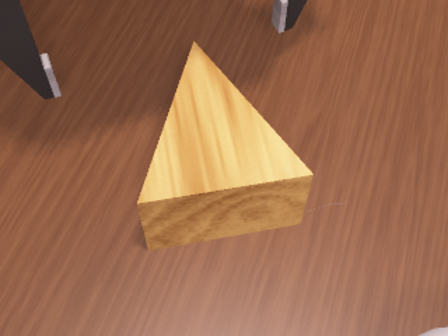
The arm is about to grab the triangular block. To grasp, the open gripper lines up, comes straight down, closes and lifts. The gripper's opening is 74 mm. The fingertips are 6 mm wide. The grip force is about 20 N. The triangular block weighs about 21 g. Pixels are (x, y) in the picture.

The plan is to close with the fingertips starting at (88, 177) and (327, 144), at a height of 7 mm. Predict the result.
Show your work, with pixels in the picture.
Way in: clear.
The fingers overlap it by 22 mm from their tips.
Width at the pads: 27 mm
Once gripped, the pads press on it about 25° from head-on.
Weight: about 21 g
Center of mass: (214, 162), 5 mm horizontally from the middle of where it's gripped
The pads can hold that.
Answer: It's held firmly, and lifts cleanly.
